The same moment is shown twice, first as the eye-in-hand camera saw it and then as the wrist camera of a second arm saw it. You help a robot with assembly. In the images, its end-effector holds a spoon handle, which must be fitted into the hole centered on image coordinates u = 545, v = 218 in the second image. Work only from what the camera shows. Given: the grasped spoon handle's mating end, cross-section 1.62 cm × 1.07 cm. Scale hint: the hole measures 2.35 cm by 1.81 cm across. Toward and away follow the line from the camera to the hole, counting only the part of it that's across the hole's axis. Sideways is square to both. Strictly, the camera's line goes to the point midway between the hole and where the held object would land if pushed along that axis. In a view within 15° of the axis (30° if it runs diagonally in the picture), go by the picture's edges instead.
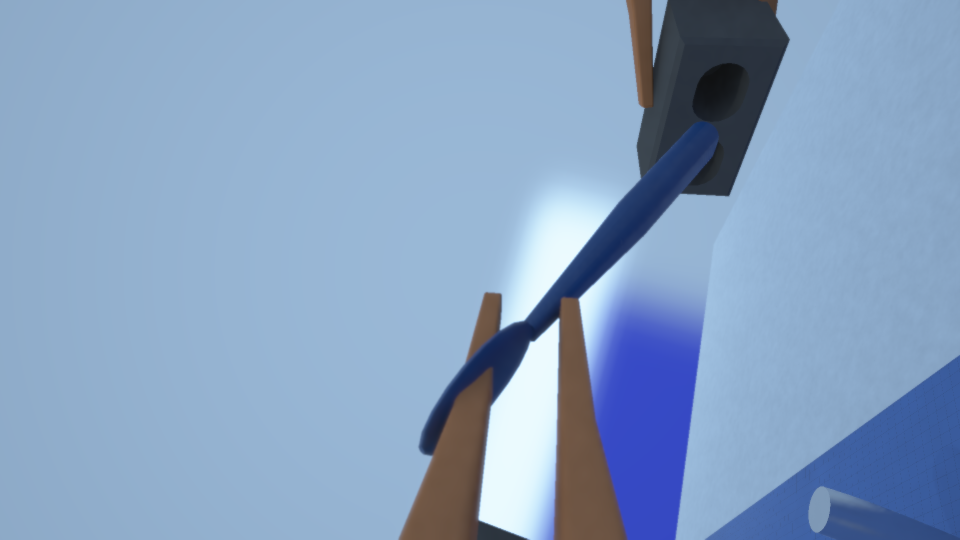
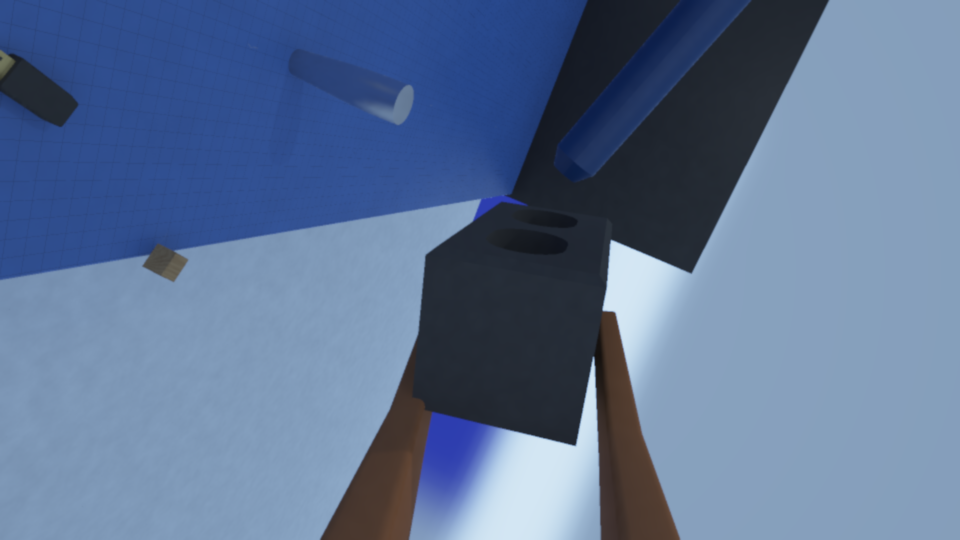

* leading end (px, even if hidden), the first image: (706, 136)
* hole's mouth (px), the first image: (698, 162)
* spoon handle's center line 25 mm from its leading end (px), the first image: (674, 171)
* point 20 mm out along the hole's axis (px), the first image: (706, 193)
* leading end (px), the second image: (564, 172)
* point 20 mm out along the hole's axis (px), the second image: (556, 145)
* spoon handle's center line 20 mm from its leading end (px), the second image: (625, 103)
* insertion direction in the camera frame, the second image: [-0.12, 0.95, 0.29]
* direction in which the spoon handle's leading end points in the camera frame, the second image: [-0.62, 0.71, 0.33]
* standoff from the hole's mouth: 15 mm
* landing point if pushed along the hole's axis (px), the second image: (554, 236)
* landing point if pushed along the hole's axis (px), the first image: (699, 114)
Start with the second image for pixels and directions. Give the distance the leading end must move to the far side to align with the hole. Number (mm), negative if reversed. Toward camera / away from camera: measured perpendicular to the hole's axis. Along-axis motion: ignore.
22
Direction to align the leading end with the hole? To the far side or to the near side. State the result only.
far side
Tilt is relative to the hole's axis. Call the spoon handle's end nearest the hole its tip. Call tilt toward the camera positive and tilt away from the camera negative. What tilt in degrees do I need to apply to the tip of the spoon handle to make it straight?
+2°
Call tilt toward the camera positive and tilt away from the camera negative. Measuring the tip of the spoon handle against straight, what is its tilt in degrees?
-2°
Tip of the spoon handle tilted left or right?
Left
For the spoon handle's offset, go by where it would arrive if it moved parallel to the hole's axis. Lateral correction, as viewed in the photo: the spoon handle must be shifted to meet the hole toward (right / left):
Left
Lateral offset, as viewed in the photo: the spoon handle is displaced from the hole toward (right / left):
Right
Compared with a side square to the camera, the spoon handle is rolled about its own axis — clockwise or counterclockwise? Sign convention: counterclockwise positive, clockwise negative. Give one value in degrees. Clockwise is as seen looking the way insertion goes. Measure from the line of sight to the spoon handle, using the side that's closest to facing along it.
-1
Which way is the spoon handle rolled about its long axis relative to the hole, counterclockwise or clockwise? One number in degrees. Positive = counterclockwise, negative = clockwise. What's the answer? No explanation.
0
